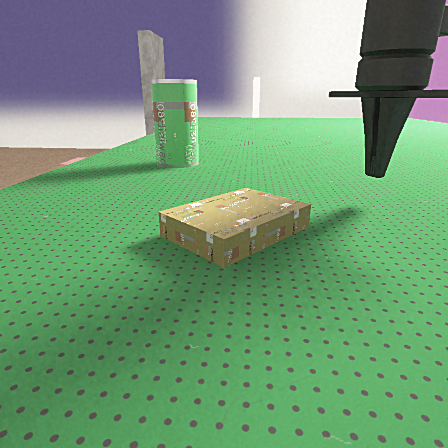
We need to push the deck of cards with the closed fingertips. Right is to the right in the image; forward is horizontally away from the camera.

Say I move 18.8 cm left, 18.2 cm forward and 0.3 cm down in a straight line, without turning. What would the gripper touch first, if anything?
The can
